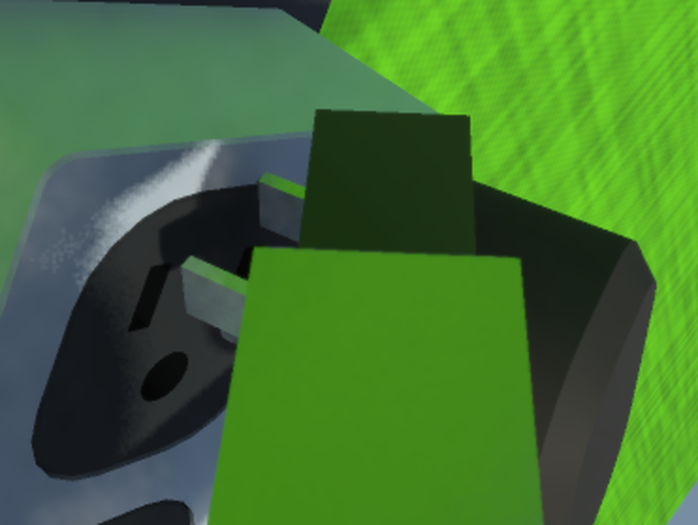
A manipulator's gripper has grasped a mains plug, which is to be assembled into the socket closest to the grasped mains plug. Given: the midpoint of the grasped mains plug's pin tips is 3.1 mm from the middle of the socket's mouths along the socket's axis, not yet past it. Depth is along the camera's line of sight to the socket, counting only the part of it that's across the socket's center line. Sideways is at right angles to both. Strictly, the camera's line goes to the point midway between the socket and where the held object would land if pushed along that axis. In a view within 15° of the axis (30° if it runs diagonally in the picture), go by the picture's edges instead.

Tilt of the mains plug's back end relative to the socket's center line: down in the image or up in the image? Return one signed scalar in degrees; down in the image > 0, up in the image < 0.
-16
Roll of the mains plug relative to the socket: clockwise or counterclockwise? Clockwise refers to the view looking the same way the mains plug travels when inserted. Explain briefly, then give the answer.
Across its leading end, its midline runs from (184,325) to (266,229)
Matched to the socket, that would run from (187,296) to (263,256)
So it's rolled about 27° counterclockwise
So: Counterclockwise
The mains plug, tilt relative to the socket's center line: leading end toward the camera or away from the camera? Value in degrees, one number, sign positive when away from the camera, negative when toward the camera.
-7
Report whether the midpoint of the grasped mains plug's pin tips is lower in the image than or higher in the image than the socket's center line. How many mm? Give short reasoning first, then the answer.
Leading end at (227,275), socket at (182,328)
Gap along the axis ≈ 3.1 mm
Pushed straight in, it lands at (208,257)
Its miss has a component of 69.5 px up in the image
Scale that way ≈ 10.29 px/mm
Offset = 69.5 / 10.29 = 6.8 mm
So: Higher, 6.8 mm
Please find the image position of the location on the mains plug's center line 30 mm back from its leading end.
(503,399)
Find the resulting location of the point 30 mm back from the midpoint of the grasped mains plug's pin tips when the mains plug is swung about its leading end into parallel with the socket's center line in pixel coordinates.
(448,474)
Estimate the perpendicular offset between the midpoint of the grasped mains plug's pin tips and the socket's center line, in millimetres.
8.6 mm
